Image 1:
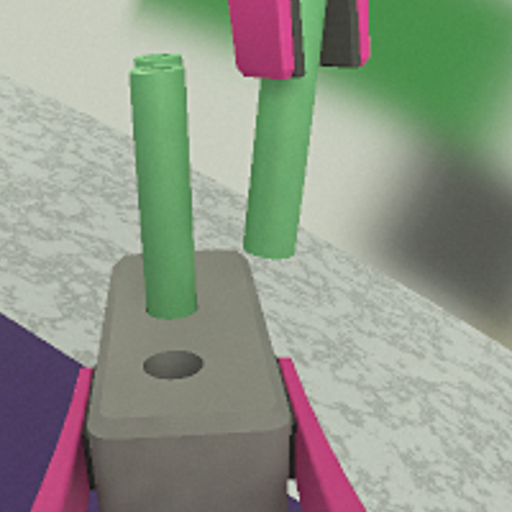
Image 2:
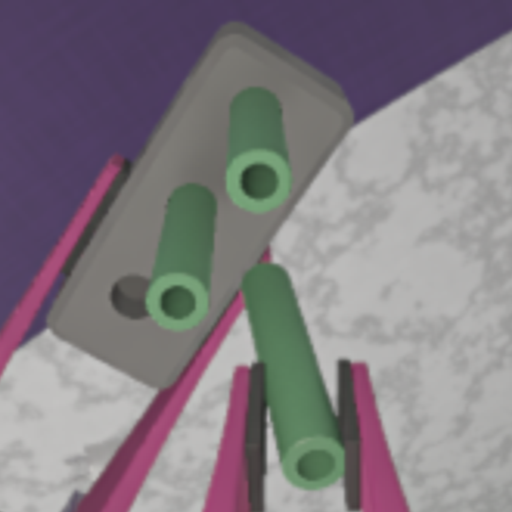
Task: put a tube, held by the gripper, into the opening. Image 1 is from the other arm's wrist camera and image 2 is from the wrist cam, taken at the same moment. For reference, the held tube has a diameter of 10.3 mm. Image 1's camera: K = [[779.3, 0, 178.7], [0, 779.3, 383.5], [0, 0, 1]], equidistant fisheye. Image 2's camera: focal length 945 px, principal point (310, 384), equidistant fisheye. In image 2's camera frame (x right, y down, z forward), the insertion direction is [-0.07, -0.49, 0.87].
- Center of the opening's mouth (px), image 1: (173, 364)
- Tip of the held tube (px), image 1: (268, 249)
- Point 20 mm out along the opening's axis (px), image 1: (166, 257)
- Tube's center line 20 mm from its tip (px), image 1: (280, 150)
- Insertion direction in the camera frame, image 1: [0.05, 0.87, 0.50]
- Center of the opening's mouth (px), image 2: (134, 297)
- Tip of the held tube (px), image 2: (266, 285)
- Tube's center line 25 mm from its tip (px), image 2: (283, 348)
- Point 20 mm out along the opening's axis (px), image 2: (124, 338)
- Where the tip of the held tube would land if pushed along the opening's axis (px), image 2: (264, 262)
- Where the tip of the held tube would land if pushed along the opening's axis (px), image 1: (269, 307)
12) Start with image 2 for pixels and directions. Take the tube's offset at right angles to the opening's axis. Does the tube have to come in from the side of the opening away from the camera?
No
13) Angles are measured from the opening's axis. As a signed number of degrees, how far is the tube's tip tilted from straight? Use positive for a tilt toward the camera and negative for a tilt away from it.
+3°
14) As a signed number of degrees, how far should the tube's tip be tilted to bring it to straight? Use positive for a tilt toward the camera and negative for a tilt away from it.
-3°
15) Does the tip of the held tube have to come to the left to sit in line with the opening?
Yes
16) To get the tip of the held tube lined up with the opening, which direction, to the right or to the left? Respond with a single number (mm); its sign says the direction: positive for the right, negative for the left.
-27.2
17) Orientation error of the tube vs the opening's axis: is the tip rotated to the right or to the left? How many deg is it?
6° left
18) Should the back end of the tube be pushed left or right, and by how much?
Left, 6°
